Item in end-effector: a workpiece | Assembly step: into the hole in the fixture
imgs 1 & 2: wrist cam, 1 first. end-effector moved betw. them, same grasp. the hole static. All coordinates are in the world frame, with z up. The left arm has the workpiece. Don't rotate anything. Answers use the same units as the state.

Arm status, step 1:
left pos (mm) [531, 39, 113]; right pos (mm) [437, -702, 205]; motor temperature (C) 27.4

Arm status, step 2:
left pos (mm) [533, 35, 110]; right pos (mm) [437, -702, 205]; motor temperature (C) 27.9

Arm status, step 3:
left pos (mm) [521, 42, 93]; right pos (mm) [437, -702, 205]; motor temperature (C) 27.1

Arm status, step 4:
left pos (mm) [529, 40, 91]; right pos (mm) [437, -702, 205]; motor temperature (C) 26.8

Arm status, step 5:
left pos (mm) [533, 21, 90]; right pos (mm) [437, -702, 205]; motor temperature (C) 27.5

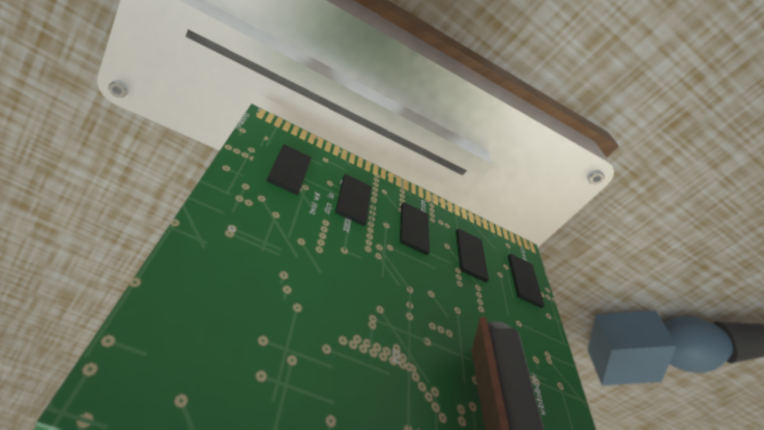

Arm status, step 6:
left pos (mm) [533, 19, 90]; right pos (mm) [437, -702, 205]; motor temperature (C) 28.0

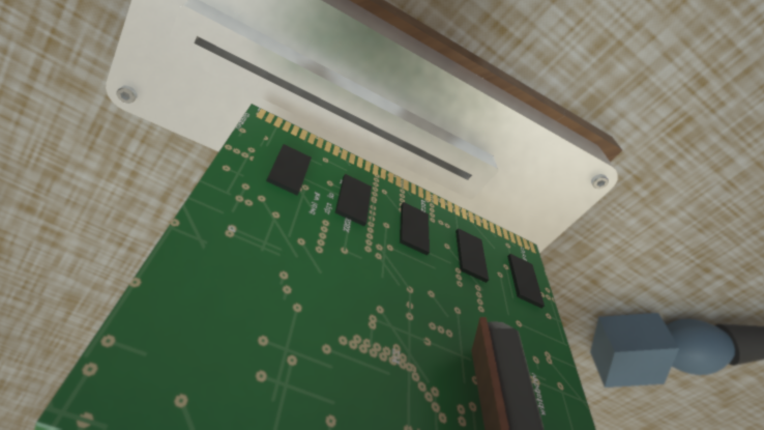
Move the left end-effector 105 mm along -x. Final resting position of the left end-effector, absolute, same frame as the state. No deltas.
[428, 19, 90]

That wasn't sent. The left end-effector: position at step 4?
[529, 40, 91]

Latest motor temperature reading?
28.0 C

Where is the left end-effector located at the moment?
[533, 19, 90]
